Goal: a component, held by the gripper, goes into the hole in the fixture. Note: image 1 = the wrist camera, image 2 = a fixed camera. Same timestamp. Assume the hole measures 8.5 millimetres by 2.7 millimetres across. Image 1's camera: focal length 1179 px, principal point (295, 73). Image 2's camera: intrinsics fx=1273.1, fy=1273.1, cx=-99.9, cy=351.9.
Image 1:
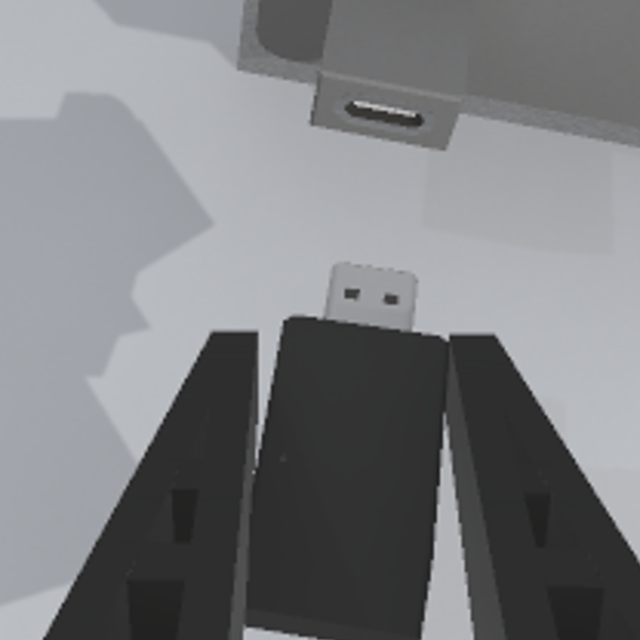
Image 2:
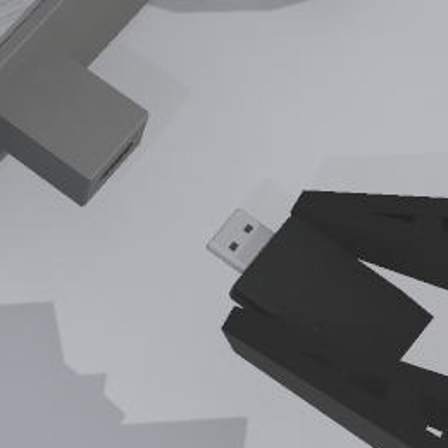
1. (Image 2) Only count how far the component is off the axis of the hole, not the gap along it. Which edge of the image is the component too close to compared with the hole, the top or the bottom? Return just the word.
top
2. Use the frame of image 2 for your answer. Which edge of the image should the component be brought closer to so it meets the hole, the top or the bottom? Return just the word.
bottom
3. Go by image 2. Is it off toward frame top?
Yes
